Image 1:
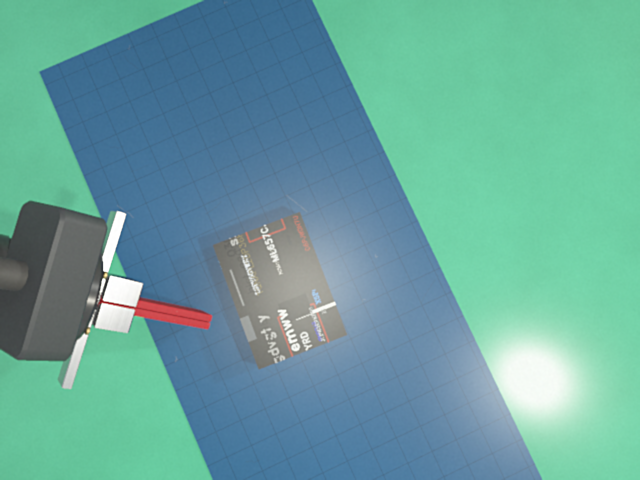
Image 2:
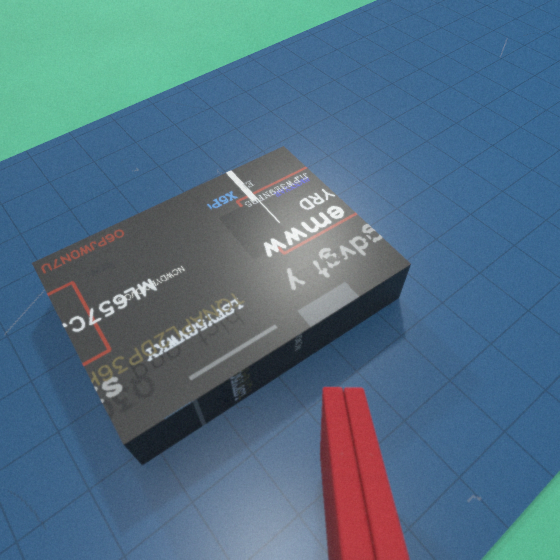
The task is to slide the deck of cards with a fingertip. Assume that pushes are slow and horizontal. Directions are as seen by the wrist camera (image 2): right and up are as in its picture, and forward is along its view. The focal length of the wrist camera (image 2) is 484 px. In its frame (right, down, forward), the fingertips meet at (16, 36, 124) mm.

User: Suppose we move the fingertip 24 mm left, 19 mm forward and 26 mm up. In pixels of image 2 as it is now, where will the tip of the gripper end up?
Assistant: (252, 313)

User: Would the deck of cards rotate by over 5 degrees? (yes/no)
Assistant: no

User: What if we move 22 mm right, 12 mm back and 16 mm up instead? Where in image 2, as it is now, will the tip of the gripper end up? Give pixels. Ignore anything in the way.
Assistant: (443, 364)

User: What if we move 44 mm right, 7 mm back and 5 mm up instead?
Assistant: (525, 409)
